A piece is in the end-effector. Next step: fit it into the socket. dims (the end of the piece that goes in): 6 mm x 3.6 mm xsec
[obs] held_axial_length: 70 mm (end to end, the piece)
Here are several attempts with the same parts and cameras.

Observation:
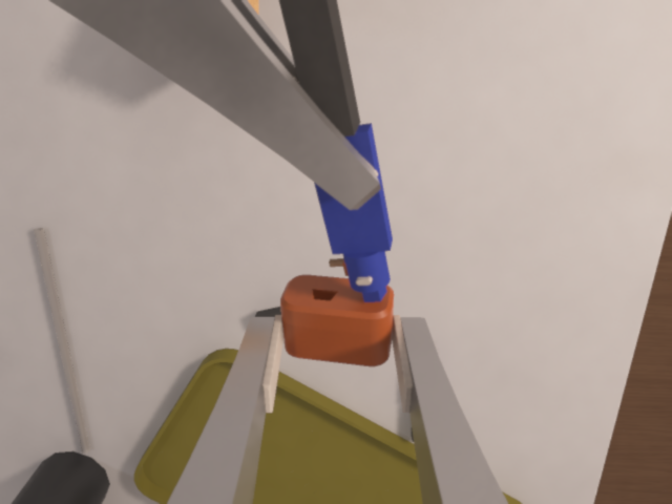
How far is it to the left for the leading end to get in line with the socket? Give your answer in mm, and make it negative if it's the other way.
12
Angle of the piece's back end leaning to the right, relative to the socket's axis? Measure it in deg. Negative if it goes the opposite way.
-11
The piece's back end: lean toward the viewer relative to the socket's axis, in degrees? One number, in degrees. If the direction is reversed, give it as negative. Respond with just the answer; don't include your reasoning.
-1
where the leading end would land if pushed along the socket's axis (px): (373, 299)
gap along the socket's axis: 1 mm

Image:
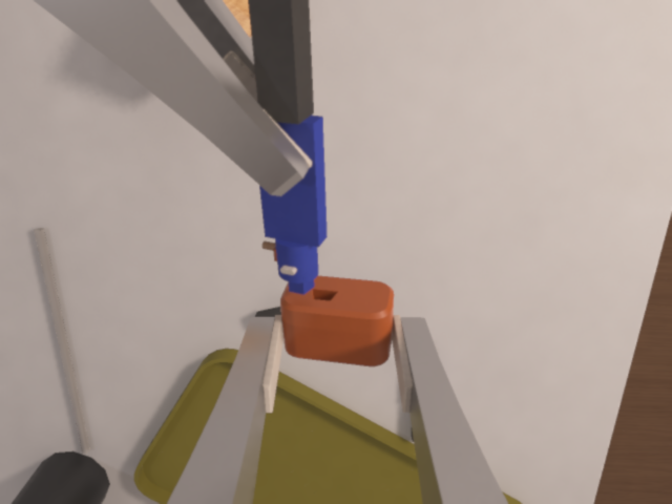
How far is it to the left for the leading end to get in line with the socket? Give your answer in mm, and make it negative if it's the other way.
-6
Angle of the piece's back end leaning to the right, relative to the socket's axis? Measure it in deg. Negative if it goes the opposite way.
0
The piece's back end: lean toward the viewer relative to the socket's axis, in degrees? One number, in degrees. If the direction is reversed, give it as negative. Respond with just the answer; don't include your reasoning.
-1
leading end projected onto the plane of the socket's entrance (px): (300, 298)
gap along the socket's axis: 3 mm

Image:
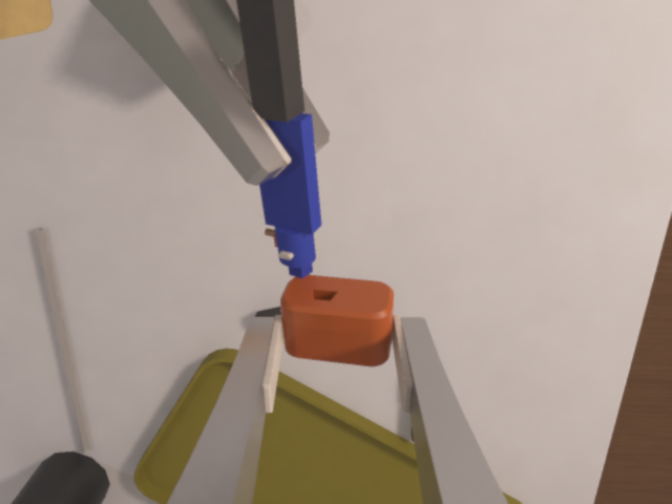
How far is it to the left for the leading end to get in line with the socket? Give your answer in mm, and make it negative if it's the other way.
-6
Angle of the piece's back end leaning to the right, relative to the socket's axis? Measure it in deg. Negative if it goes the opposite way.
-2
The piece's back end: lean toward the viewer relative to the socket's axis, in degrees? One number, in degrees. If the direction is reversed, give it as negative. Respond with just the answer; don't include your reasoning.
0
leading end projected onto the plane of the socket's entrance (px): (299, 274)
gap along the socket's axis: 0 mm

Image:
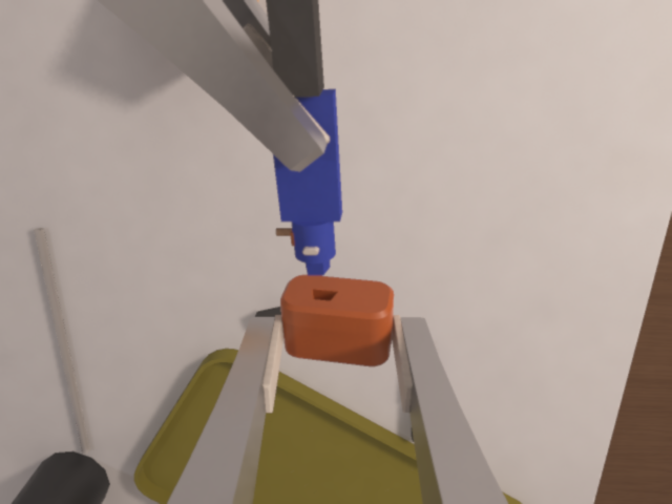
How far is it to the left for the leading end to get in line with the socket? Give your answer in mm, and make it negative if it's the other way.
-1
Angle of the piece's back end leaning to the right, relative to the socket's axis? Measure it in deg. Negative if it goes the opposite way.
-2
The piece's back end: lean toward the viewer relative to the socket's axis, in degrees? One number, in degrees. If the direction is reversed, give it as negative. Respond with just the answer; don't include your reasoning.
-3
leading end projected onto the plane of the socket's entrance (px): (318, 294)
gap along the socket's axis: 7 mm

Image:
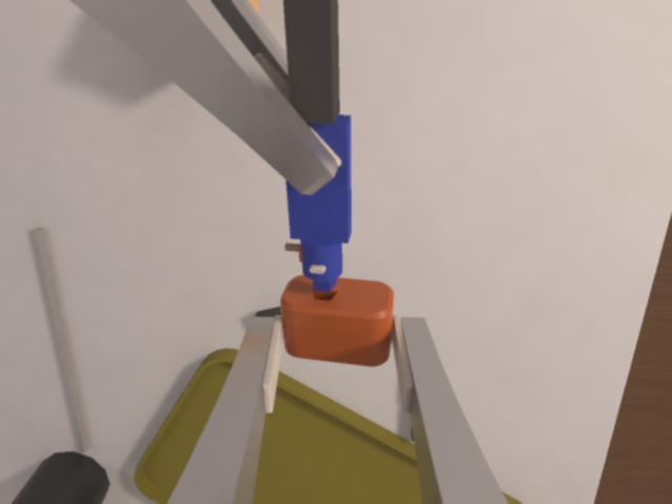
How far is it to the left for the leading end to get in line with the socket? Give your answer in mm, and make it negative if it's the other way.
0
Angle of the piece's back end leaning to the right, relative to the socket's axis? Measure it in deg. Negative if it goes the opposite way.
0
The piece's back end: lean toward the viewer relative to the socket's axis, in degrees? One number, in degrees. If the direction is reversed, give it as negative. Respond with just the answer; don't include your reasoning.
0
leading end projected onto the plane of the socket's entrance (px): (323, 294)
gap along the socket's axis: 2 mm

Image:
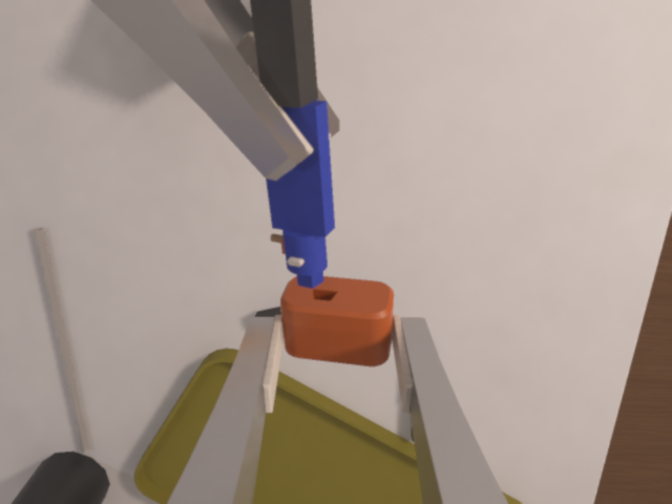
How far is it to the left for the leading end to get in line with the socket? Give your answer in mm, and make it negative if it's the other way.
-3
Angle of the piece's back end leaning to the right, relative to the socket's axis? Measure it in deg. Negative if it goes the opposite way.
-2
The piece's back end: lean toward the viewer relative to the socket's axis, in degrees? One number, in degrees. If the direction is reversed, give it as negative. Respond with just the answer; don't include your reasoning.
-4
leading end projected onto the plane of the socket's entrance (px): (310, 302)
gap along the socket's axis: 6 mm
